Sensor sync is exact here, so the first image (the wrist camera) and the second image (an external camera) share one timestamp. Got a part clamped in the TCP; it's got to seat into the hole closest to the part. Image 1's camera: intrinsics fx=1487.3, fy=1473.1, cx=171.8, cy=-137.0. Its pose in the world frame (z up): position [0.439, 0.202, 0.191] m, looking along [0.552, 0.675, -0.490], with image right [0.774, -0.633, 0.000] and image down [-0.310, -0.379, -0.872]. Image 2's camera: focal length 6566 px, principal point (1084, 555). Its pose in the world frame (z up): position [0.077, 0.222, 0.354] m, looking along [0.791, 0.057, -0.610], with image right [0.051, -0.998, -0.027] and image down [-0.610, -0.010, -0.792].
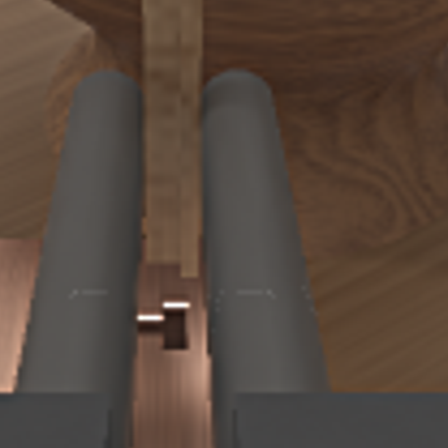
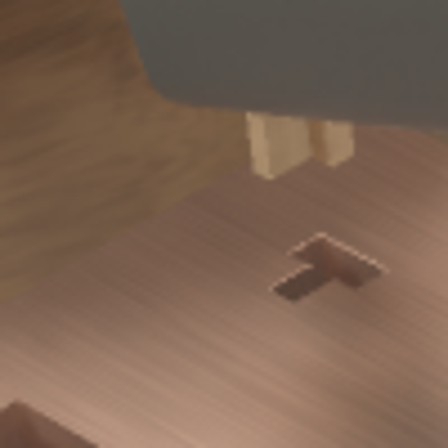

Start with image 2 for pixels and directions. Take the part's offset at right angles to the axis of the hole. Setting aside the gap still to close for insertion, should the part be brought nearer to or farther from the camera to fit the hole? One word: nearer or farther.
nearer
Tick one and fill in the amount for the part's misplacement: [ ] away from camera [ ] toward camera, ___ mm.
Away from camera, 4.1 mm
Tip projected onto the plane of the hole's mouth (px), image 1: (172, 306)
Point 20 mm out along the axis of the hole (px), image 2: (294, 78)
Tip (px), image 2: (294, 157)
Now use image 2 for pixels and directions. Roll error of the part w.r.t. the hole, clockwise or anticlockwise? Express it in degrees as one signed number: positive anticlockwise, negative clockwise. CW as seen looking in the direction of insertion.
0
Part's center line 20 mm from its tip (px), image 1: (172, 147)
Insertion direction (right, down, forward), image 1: [0.00, 0.87, 0.49]
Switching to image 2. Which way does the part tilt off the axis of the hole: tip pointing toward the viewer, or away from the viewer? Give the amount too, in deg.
0 degrees
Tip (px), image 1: (172, 257)
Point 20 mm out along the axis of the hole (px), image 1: (158, 219)
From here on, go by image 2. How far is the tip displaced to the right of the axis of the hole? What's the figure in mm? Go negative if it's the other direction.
-0.8
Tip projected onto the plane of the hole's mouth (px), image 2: (305, 248)
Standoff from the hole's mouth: 9.4 mm
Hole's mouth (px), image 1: (158, 325)
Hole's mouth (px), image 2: (317, 273)
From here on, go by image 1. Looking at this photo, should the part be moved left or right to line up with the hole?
It should be moved left.
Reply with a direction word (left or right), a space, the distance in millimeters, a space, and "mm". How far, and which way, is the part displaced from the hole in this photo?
right 1.9 mm
